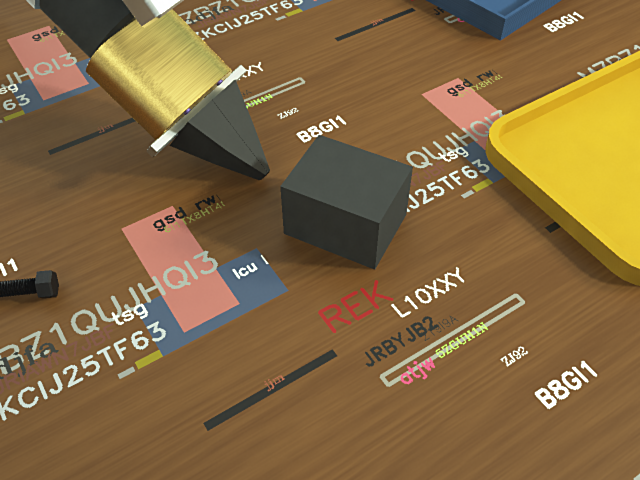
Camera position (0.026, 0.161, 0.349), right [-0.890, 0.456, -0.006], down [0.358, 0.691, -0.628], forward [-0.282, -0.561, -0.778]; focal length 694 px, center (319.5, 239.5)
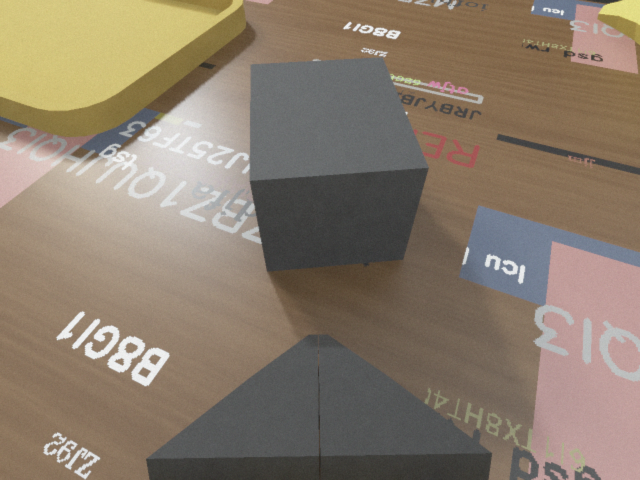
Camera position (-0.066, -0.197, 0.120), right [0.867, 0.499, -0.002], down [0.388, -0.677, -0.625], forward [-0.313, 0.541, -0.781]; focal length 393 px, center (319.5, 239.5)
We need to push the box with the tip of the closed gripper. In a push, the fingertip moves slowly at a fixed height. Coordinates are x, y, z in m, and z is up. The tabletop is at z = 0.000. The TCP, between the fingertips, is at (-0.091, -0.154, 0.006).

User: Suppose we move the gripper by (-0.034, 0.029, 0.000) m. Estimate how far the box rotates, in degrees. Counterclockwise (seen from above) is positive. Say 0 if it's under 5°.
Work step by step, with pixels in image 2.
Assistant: The push goes from (318, 348) to (277, 240).
In image 2, it goes mostly up.
The center of mass is at (326, 161). Projected to the push's height, it's at (325, 193).
The push's line passes left of the center of mass.
Pushing up, left of the center of mass, turns it clockwise.
Answer: -12
